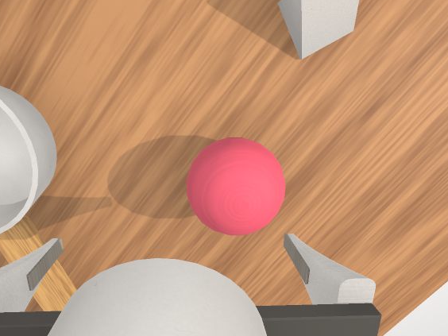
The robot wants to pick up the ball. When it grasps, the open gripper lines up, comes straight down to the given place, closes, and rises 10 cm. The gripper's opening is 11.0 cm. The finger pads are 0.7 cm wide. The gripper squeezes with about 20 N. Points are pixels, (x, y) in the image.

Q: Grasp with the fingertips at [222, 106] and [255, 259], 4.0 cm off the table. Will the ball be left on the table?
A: No.
